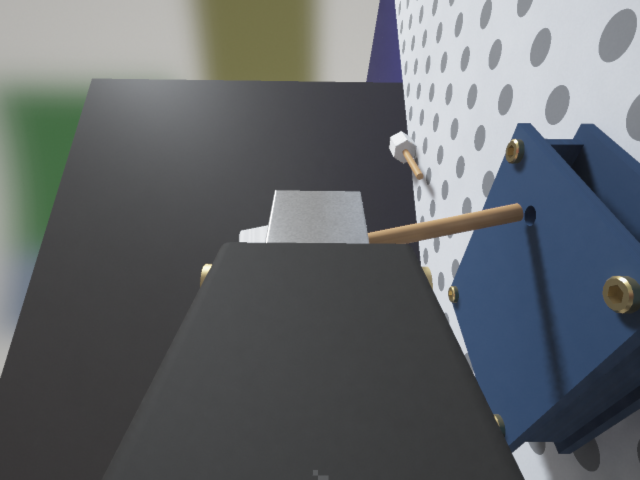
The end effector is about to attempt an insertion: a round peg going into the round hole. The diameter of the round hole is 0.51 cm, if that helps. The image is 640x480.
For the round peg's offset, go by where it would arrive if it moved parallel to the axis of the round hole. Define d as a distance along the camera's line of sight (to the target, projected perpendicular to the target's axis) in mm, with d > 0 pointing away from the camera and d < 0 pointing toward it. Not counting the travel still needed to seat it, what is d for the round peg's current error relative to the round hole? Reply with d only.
1.1
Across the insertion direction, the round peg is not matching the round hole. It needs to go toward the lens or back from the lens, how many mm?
Toward the lens, 1.1 mm.
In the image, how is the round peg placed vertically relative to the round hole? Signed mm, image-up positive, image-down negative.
+0.8 mm
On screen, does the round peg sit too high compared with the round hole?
Yes
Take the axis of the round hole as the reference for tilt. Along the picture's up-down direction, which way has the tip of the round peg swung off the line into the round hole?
Upward
